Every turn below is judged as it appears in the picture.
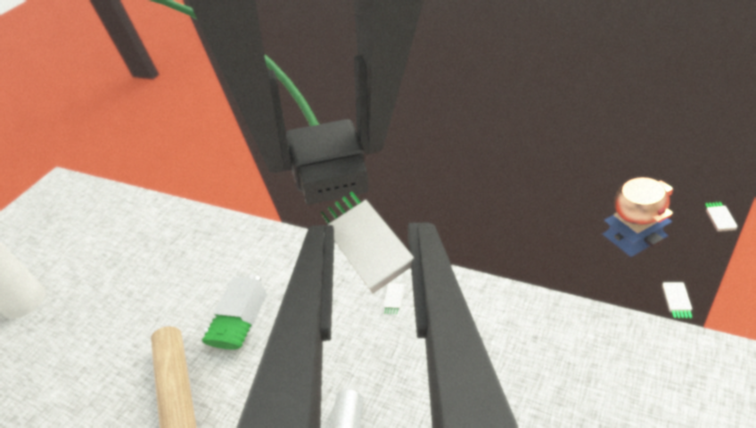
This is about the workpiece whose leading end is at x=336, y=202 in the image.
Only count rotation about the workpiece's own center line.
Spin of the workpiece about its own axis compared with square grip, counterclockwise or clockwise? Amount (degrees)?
15 degrees counterclockwise
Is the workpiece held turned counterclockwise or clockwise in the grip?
counterclockwise
